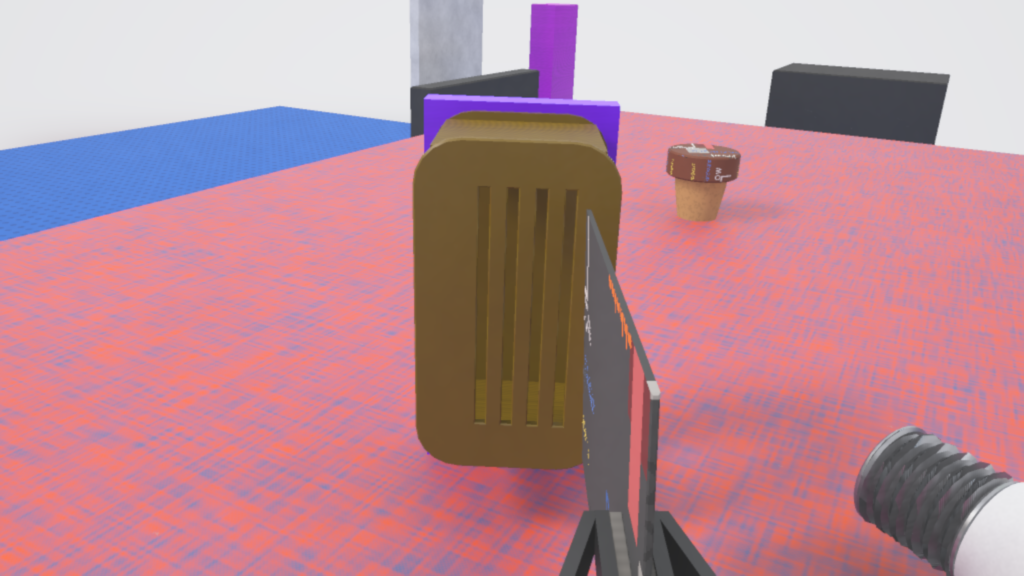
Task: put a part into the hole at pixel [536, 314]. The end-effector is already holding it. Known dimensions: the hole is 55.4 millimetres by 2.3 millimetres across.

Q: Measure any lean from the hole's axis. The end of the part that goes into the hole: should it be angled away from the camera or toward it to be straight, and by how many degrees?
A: Toward the camera, 4°
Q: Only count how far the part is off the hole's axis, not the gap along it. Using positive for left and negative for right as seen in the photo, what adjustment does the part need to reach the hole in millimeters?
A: +10 mm
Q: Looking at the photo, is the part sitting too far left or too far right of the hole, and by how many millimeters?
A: Too far right, 10 mm
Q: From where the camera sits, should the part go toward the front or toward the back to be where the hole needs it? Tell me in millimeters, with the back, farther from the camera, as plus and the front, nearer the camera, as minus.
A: -2 mm
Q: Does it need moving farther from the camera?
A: No.
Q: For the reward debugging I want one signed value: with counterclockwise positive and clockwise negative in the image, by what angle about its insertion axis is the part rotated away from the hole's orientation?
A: 2°
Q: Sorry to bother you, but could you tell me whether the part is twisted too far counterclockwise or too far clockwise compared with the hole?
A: Counterclockwise
